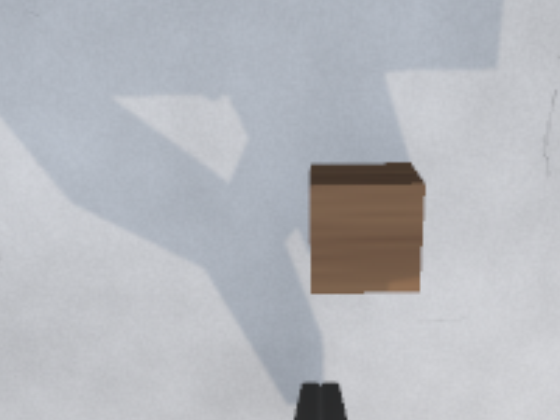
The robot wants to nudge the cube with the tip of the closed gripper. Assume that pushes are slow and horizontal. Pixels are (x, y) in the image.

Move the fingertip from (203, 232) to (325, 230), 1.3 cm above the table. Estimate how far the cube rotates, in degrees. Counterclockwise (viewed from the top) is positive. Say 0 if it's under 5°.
0
